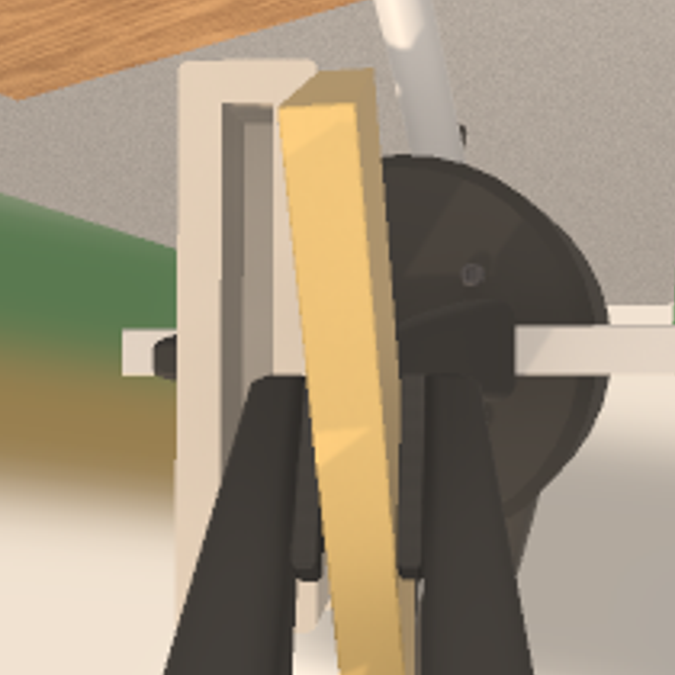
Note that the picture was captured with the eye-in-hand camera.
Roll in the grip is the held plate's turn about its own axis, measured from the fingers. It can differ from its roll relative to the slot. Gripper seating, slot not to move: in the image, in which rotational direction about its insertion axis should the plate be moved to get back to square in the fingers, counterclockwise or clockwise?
Clockwise
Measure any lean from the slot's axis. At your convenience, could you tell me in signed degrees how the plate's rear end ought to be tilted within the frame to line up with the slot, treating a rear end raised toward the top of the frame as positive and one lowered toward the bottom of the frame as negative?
+19°
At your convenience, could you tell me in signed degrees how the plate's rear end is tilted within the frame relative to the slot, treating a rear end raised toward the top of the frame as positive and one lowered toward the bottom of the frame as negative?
-19°
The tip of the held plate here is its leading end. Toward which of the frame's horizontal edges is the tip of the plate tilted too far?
Toward the top edge
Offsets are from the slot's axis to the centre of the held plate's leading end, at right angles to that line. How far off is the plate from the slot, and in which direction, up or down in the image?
0.9 mm up
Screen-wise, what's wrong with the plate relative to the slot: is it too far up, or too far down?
It's too far up on the screen.
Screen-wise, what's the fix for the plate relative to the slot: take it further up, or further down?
Take it further down on the screen.
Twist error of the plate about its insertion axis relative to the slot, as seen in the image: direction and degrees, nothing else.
counterclockwise 3°
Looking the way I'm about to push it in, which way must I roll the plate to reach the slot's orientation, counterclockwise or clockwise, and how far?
Clockwise, 3°.
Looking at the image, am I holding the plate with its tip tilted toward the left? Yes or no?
Yes
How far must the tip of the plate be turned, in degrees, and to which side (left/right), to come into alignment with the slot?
2 degrees, right
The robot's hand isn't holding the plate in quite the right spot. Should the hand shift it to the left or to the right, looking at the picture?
It should shift it to the left.
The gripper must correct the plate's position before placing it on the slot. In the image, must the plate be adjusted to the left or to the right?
To the left
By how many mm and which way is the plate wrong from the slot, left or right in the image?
17.2 mm right
